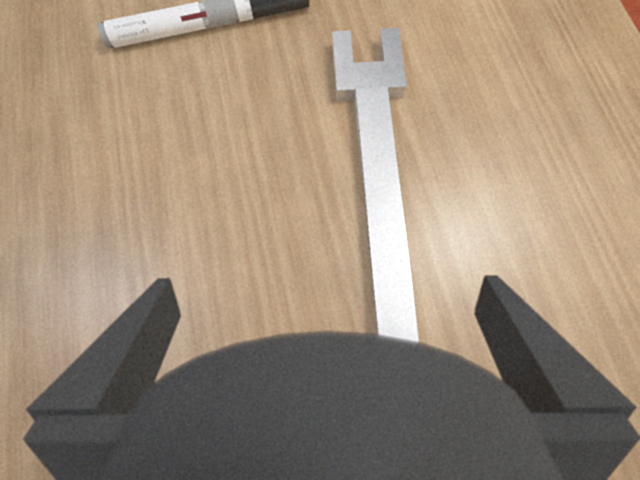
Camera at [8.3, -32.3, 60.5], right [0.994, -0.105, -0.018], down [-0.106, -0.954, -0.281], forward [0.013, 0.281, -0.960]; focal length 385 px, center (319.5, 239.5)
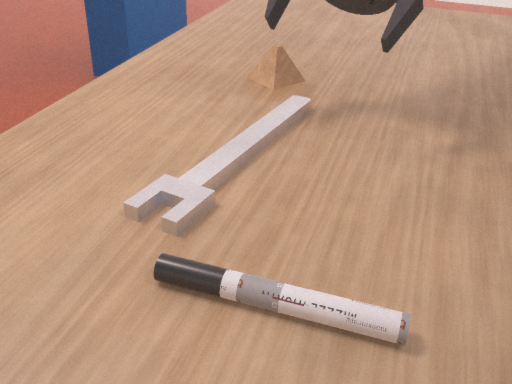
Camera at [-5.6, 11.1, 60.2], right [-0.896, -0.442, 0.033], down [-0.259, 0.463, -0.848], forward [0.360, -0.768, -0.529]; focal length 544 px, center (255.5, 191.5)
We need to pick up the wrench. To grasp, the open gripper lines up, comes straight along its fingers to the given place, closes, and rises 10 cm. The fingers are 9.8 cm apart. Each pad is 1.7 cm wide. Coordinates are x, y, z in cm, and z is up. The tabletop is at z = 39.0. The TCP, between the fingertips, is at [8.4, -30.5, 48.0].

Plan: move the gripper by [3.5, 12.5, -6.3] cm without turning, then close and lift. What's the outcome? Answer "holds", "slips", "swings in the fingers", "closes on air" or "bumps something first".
closes on air
